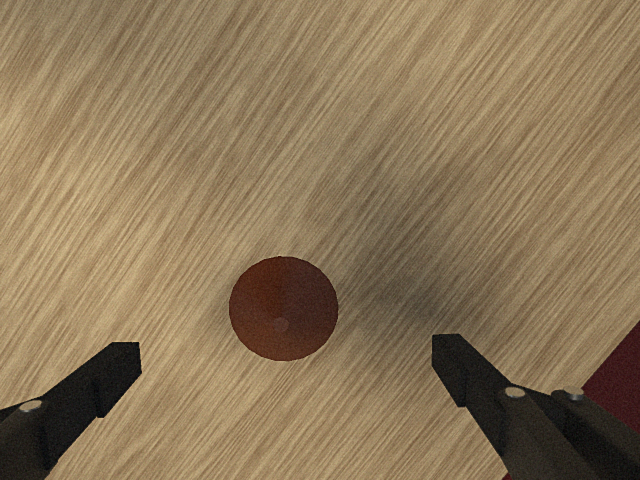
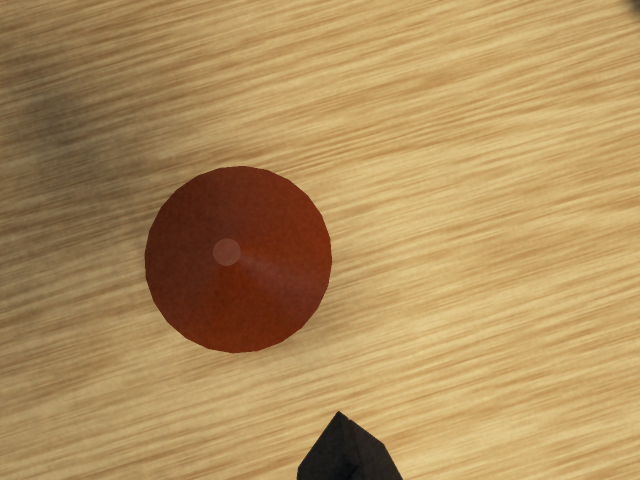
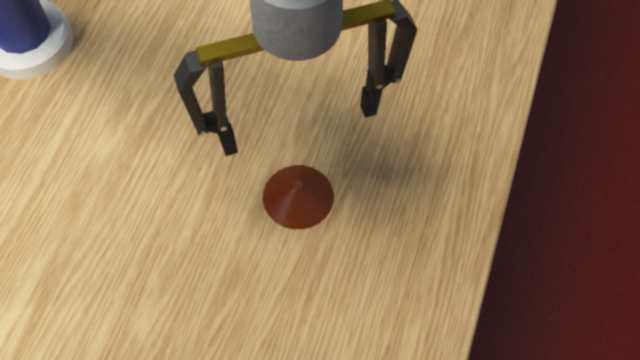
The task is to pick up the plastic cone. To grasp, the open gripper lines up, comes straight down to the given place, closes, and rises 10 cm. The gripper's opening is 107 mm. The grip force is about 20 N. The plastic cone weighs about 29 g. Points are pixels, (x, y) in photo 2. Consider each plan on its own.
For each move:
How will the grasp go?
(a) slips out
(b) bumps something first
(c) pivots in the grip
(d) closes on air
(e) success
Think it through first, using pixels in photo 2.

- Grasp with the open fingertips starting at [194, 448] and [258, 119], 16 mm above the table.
Way in: clear.
The fingers overlap it by 9 mm from their tips.
They meet a corner or a slope.
That's too steep for friction to hold.
Answer: a

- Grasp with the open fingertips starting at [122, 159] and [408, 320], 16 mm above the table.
Way in: clear.
The fingers overlap it by 9 mm from their tips.
They meet a corner or a slope.
That's too steep for friction to hold.
Answer: a
